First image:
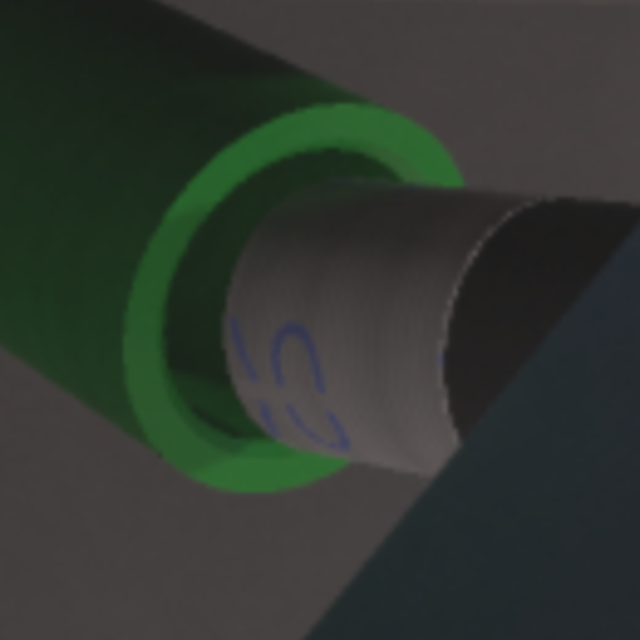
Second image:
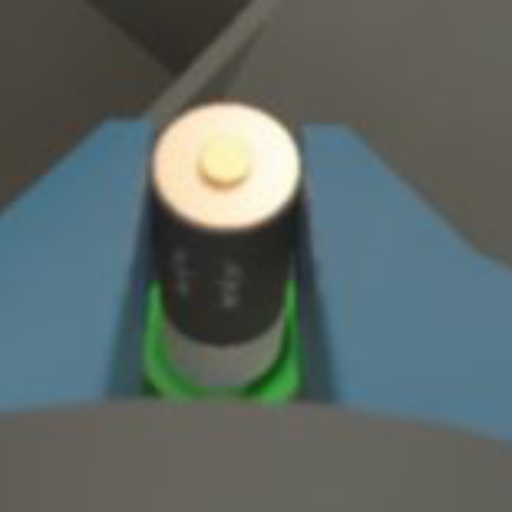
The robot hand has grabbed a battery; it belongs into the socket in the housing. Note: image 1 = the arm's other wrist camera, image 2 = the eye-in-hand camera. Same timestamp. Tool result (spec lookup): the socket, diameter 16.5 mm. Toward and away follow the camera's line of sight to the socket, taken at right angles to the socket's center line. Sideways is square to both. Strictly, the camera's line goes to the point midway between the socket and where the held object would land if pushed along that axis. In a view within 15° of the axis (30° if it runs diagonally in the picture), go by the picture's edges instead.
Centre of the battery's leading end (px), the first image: (333, 314)
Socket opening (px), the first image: (310, 300)
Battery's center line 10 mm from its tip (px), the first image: (468, 333)
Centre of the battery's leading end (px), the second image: (221, 335)
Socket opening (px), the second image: (225, 336)
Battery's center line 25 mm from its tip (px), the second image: (223, 262)
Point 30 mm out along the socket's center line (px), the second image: (271, 300)
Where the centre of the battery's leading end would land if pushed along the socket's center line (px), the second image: (217, 339)
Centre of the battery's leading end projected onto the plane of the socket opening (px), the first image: (296, 292)
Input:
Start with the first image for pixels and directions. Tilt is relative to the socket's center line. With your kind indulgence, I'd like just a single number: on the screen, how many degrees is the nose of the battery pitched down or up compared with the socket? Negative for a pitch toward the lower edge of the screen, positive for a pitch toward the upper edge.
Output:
-14°
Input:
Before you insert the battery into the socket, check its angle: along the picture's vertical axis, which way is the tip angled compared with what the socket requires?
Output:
Down
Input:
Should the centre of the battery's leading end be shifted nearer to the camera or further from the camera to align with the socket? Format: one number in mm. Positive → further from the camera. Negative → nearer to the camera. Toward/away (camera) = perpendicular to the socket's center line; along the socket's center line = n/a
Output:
+1.1
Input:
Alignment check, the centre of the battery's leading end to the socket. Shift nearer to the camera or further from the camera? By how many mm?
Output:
1.1 mm further
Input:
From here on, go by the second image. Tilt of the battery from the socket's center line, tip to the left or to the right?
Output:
Right
